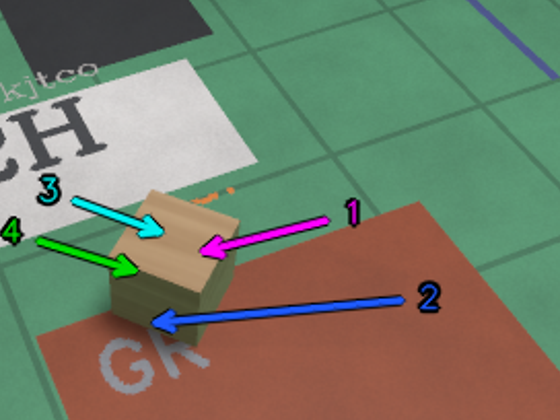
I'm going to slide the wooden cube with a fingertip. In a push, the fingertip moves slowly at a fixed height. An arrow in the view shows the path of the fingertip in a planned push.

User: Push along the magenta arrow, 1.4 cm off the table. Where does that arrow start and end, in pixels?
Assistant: From (325, 220) to (204, 251)

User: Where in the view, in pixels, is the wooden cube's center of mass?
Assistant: (173, 268)

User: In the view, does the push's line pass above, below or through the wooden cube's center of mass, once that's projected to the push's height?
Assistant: Through it

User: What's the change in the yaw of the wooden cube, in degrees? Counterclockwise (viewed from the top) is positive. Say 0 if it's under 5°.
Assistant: 0
